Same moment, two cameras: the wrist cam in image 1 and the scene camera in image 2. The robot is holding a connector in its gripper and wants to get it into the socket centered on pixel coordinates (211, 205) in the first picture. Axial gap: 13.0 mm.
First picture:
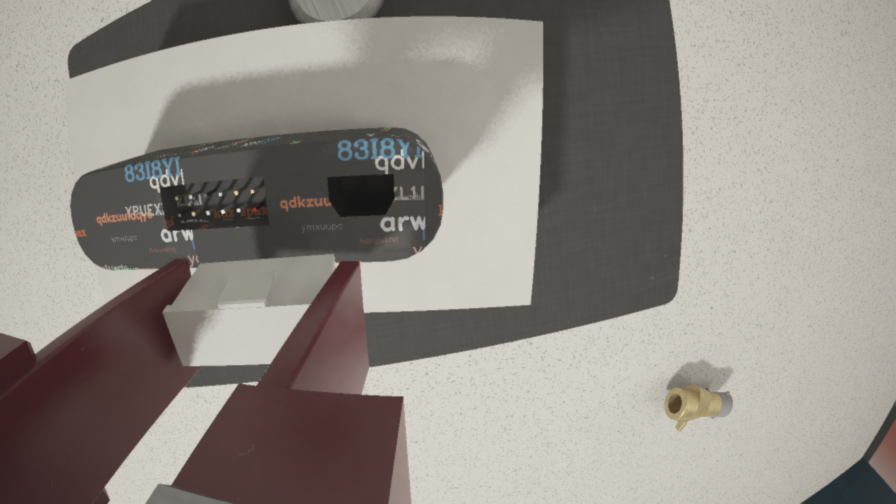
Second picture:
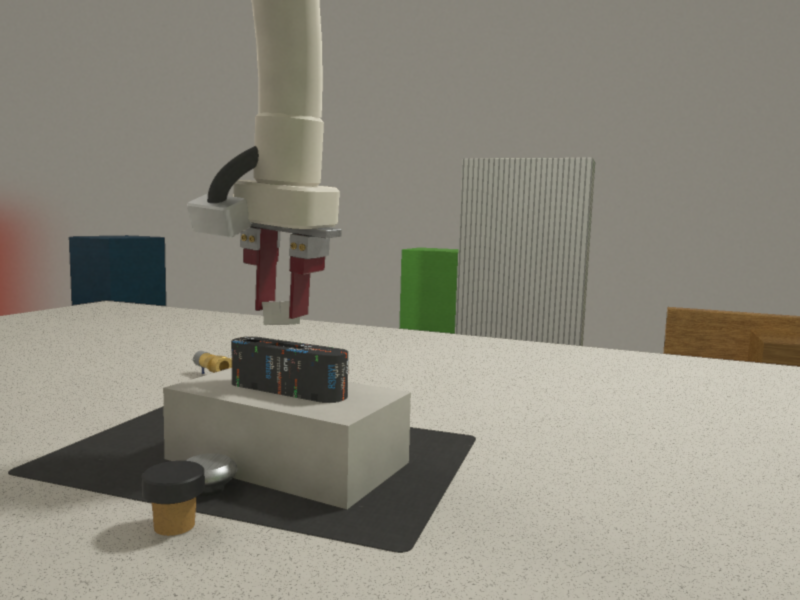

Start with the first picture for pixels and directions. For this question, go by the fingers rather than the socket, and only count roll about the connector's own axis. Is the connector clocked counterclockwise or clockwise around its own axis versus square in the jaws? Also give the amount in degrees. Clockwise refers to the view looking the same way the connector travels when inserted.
1 deg clockwise
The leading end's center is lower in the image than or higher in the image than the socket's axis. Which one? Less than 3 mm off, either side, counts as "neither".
Lower
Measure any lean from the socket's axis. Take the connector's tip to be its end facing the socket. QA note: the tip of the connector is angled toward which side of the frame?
Left
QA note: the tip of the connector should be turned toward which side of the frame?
Right
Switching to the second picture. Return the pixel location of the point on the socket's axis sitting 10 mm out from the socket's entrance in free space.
(288, 333)
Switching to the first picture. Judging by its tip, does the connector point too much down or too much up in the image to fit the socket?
up
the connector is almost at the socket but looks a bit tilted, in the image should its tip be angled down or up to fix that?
its tip should be angled down.
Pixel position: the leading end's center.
(269, 282)
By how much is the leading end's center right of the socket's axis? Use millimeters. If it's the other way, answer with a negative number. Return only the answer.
17
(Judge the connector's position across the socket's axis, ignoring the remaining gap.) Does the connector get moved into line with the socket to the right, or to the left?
left
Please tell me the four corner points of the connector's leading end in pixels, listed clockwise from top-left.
(200, 263), (334, 253), (339, 301), (212, 308)
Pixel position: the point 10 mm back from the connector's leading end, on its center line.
(259, 309)
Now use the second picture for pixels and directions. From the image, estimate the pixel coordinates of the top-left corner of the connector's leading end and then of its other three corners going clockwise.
(263, 325), (272, 324), (300, 323), (291, 324)
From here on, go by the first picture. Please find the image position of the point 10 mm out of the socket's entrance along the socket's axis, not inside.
(191, 217)
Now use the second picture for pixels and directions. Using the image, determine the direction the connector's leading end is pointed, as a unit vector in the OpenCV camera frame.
[0.04, 1.00, 0.02]
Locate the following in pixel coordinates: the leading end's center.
(281, 324)
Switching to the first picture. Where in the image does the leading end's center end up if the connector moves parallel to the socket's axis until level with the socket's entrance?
(286, 258)
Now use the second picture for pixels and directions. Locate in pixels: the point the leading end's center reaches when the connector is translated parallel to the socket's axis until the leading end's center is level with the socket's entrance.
(281, 340)
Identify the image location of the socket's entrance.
(288, 345)
